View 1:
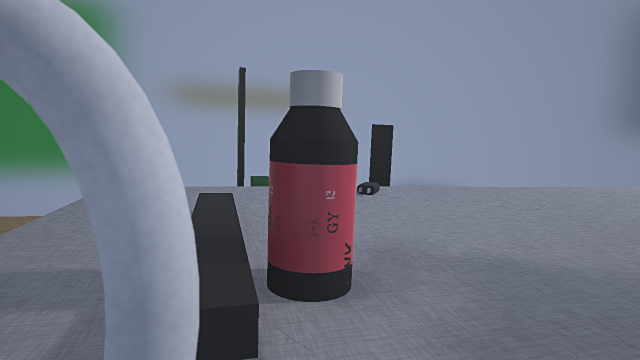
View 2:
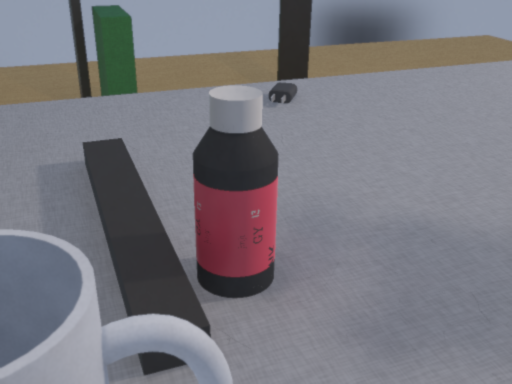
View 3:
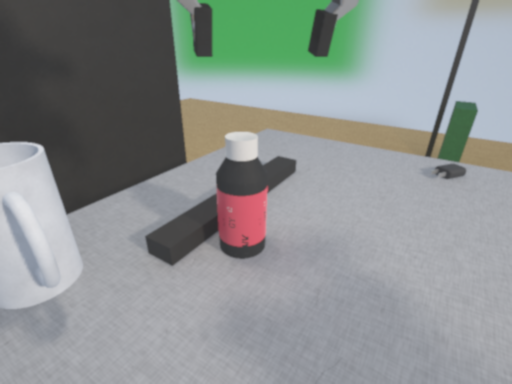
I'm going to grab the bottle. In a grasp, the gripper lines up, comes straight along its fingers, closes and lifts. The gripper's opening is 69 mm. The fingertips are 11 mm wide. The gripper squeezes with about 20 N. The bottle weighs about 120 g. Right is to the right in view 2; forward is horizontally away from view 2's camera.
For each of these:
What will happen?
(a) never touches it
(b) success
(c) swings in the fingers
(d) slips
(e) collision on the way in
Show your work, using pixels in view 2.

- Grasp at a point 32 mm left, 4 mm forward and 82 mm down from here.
Open fingertips: (216, 147) and (261, 106)
Their height above the table: 97 mm
Way in: clear.
The fingers overlap it by 19 mm from their tips.
Width at the pads: 27 mm
Once gripped, the pads press on it head-on.
Weight: about 120 g
Center of mass: (235, 203)
The pads can hold that.
Answer: b
